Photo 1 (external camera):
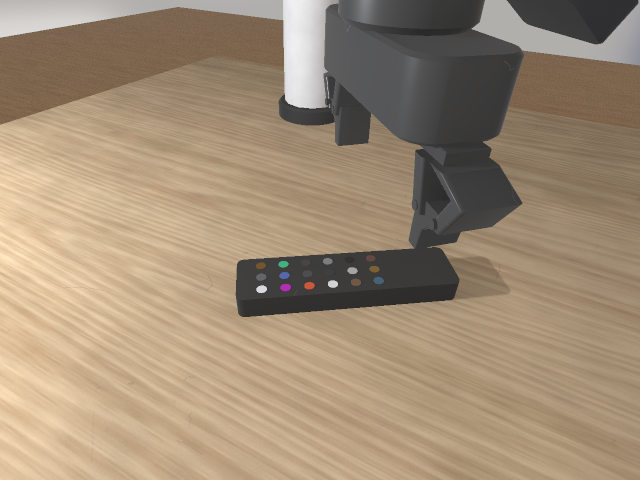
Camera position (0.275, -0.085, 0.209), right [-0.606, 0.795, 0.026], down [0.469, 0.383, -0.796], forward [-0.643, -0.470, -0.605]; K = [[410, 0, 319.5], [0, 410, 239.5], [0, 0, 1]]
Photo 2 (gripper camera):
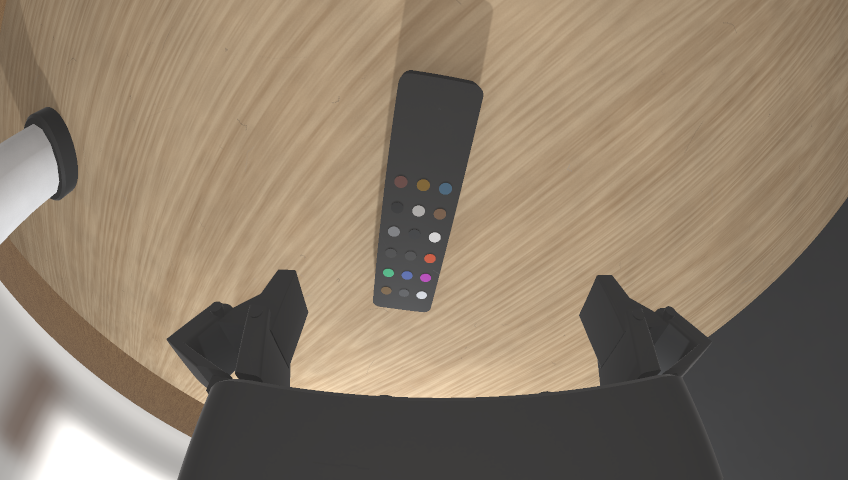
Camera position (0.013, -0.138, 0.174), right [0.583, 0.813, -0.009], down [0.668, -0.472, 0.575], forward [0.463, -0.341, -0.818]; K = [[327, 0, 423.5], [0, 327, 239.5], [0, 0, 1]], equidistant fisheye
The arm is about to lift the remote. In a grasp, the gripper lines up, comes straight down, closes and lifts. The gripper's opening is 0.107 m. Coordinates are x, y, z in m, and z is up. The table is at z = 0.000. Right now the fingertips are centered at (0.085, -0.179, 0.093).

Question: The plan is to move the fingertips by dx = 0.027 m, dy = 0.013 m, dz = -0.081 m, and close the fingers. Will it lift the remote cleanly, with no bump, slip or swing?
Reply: No

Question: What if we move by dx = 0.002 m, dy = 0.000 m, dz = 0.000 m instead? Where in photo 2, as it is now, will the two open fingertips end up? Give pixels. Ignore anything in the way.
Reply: (306, 295) and (588, 299)

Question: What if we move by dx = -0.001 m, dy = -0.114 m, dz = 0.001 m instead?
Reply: (192, 363) and (363, 389)

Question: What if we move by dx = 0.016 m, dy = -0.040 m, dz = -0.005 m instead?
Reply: (280, 338) and (512, 346)
